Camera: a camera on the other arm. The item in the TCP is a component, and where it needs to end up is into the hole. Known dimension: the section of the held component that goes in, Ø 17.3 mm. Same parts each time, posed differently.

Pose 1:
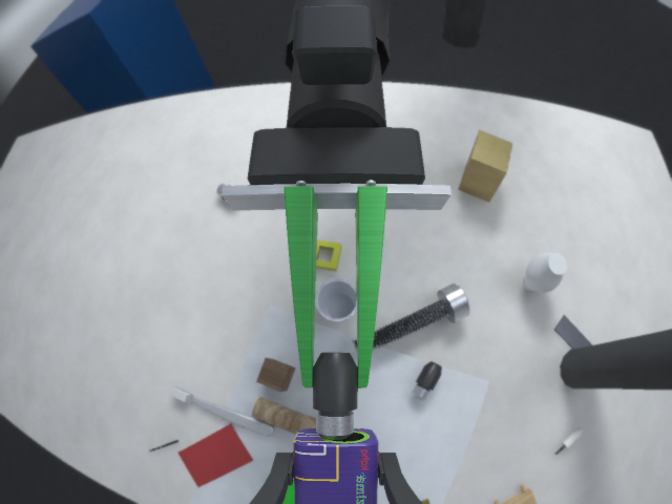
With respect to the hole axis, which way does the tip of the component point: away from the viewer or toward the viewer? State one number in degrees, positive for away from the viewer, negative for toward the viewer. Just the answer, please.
0

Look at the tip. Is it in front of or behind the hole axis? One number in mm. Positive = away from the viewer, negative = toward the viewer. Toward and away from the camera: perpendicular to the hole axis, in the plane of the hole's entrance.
-0.3
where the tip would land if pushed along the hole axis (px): x=335, y=436

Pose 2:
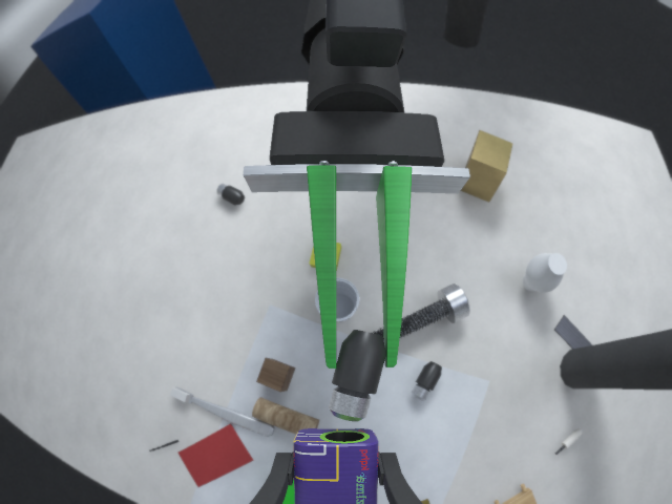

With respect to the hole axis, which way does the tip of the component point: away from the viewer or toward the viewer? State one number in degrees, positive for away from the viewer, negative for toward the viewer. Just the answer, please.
-1

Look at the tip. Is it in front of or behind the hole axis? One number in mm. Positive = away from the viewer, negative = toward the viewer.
-4.1
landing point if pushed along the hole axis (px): x=345, y=438

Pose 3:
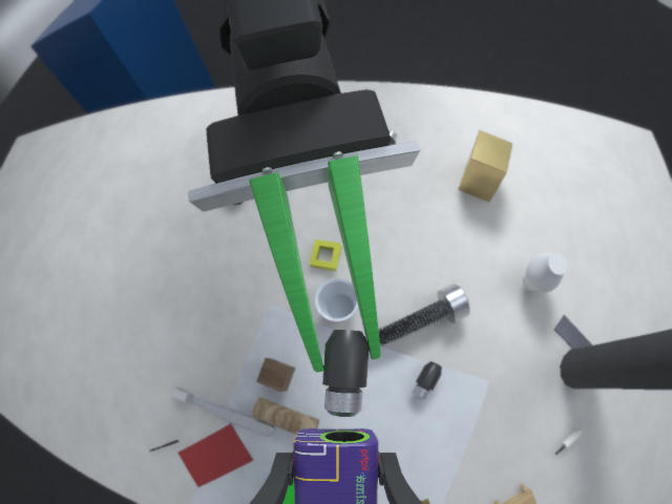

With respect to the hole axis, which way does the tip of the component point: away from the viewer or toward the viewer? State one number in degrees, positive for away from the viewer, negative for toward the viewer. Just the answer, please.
0

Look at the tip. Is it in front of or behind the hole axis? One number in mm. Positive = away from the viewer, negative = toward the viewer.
2.2
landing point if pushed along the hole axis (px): x=342, y=435

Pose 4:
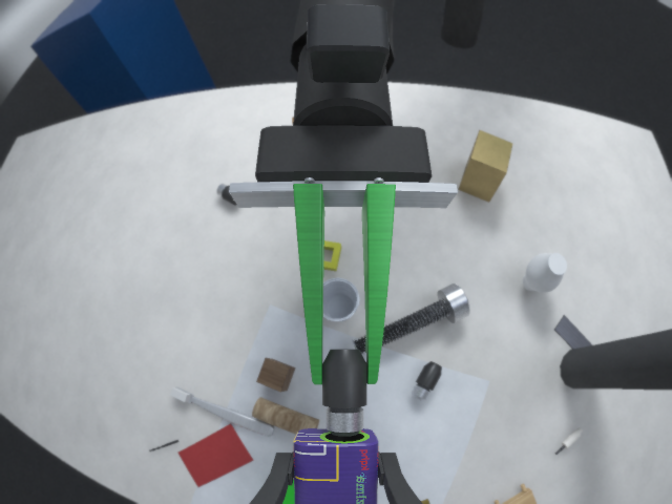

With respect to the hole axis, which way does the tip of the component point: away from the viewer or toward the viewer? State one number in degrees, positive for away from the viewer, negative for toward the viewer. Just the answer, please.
0

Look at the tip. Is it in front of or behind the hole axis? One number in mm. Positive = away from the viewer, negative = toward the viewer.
0.0
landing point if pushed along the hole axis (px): x=344, y=436

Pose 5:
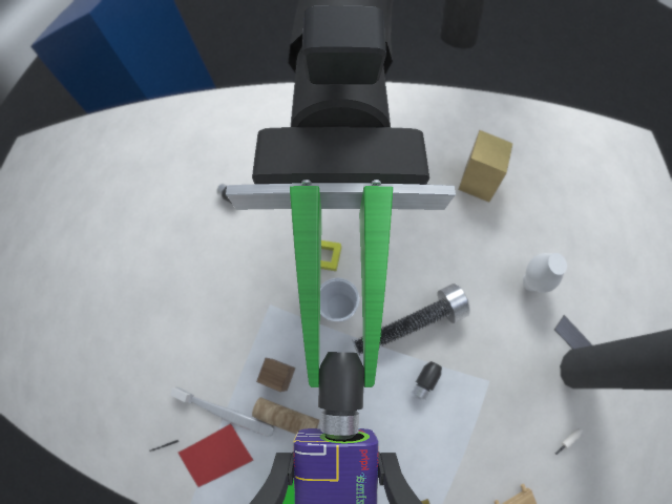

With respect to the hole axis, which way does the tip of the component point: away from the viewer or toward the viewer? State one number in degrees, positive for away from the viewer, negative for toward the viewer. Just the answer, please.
-2

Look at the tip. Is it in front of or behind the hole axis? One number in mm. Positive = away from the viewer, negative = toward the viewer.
-1.0
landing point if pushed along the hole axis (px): x=339, y=437

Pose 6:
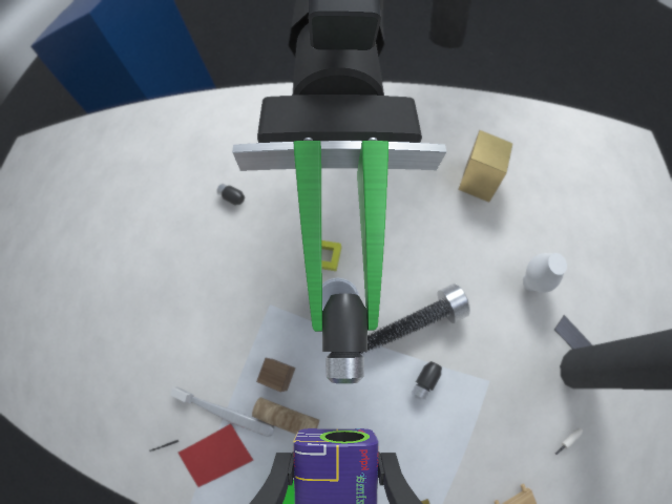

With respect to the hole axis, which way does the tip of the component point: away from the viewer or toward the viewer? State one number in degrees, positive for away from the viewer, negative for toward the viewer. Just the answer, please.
-1

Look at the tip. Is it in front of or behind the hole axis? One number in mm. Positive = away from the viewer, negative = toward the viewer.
-2.7
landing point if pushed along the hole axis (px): x=345, y=438

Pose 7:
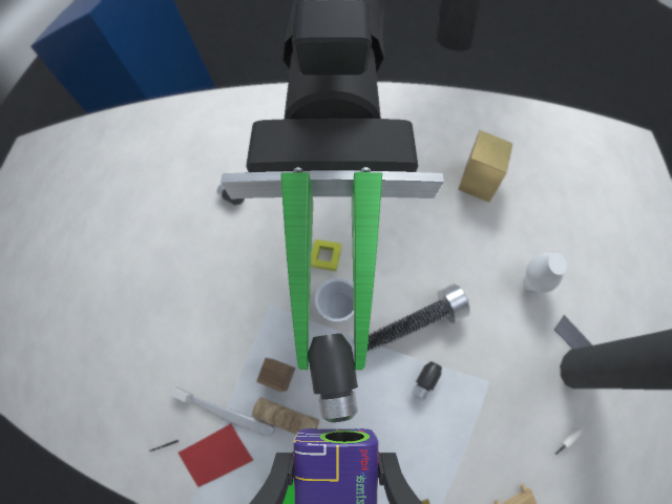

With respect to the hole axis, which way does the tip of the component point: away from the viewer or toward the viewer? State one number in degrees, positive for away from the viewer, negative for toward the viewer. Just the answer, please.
0

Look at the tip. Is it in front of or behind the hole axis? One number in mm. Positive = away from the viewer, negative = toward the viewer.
-0.1
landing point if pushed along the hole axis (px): x=340, y=436

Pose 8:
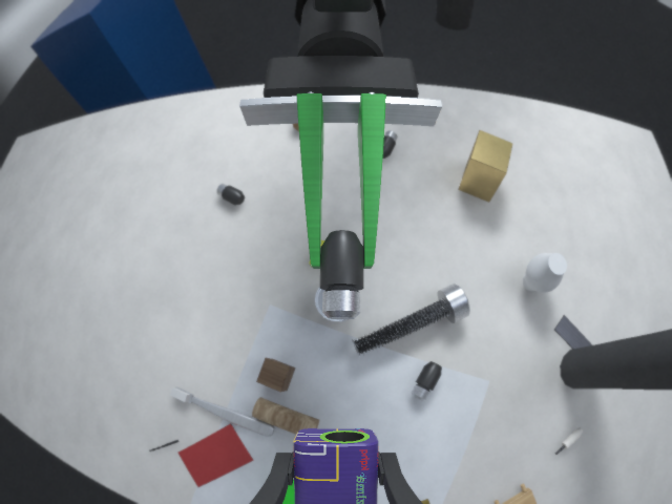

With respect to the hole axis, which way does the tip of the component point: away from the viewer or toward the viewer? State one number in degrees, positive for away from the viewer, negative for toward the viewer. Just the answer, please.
-1

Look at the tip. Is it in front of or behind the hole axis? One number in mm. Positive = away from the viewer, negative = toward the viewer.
-3.9
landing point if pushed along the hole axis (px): x=341, y=438
